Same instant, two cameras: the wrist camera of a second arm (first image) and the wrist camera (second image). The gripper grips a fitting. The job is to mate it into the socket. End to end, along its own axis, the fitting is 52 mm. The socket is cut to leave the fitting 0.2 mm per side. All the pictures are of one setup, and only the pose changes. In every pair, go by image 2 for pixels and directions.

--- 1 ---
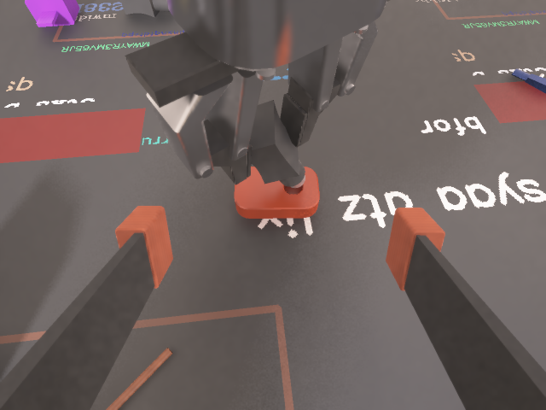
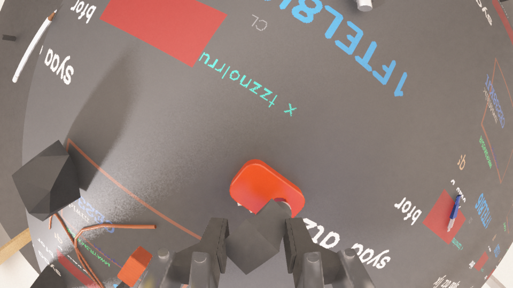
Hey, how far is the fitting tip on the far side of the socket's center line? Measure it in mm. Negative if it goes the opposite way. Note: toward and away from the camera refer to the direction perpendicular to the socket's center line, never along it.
1
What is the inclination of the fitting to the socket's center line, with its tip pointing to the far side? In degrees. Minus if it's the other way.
14

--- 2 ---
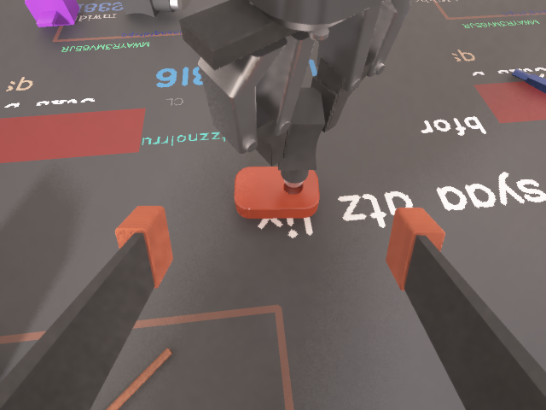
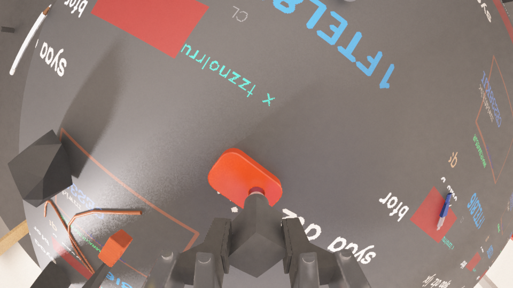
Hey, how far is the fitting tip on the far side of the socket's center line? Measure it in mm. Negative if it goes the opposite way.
0
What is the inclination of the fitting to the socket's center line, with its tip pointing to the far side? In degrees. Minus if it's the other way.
0

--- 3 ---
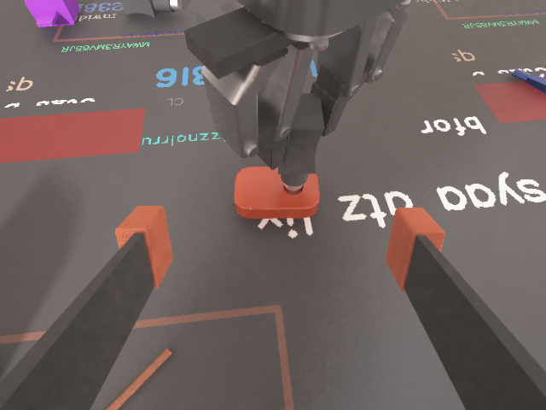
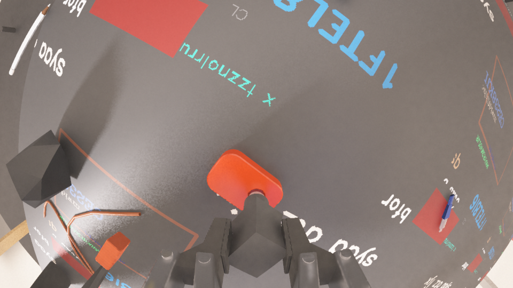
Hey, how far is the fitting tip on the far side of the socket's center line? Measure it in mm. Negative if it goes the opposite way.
0
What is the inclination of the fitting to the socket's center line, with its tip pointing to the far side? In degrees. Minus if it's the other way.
0

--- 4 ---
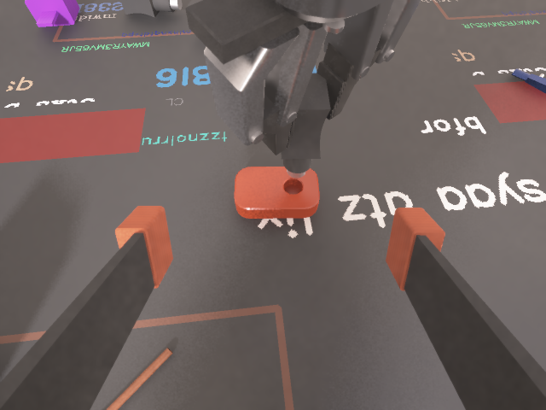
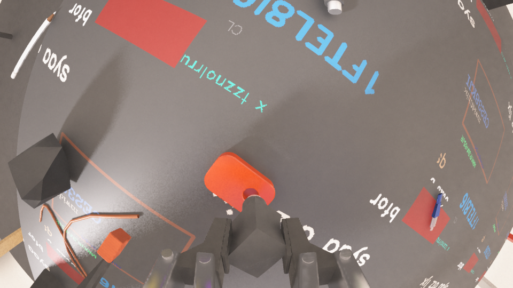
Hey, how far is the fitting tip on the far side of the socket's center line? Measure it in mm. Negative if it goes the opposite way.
-1
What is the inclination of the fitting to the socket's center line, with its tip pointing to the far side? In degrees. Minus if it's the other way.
0

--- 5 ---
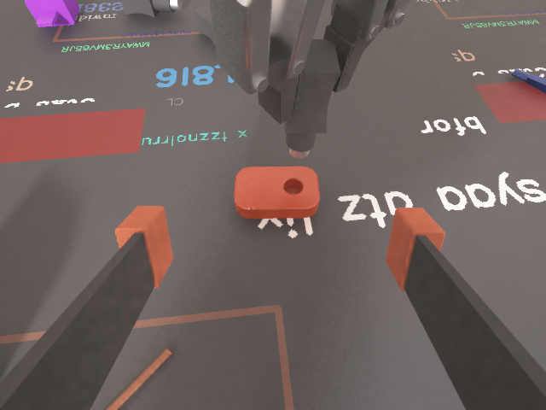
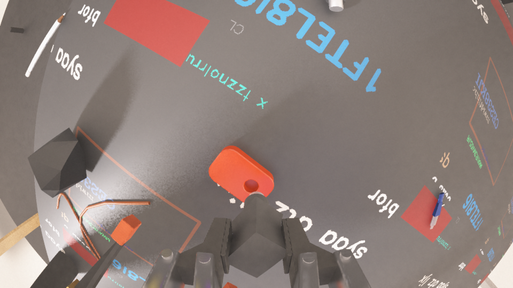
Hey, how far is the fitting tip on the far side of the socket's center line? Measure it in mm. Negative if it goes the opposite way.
-4
